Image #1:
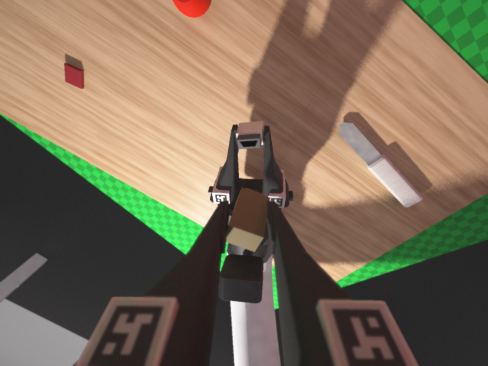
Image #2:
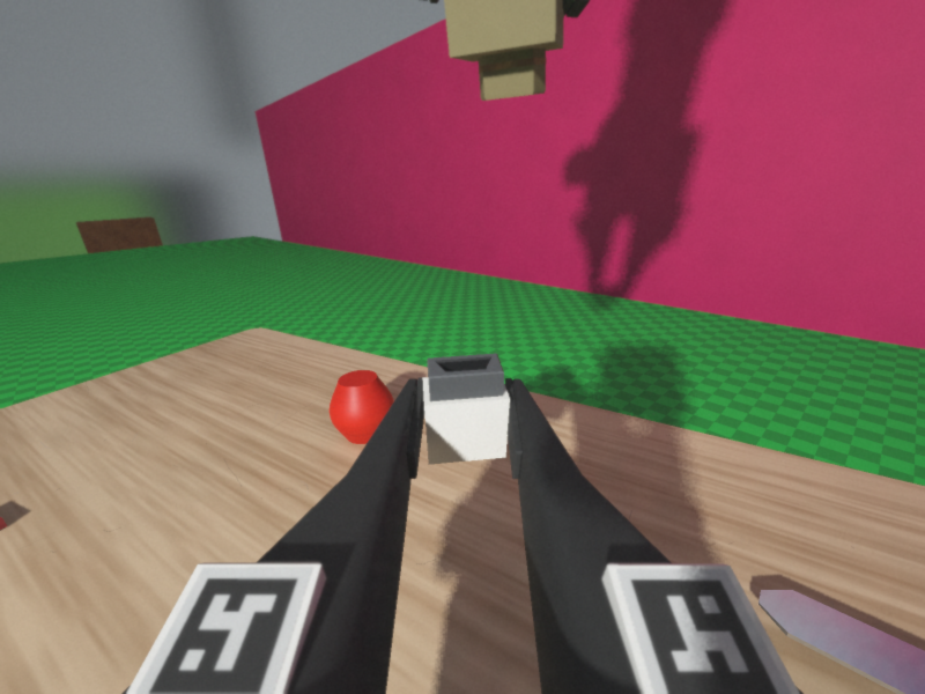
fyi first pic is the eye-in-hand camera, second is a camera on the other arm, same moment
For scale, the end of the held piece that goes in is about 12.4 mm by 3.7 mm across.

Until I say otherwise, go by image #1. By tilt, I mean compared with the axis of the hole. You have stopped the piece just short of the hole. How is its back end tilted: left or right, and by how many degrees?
Left, 6°
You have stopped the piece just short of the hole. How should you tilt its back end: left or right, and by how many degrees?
Right, 6°
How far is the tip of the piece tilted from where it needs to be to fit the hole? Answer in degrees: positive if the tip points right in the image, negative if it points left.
+6°
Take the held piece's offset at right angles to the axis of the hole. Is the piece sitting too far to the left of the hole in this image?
No
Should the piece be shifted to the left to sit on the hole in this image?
Yes
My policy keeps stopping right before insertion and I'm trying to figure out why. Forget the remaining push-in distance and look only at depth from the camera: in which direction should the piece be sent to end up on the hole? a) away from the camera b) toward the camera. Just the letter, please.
a
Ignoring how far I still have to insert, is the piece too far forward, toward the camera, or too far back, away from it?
It's too far forward.
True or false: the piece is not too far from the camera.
True
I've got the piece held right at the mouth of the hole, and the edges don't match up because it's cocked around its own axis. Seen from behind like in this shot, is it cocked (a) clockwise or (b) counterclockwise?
a
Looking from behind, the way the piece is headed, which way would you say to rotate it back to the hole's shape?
Counterclockwise.
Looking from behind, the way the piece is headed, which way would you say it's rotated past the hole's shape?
Clockwise.
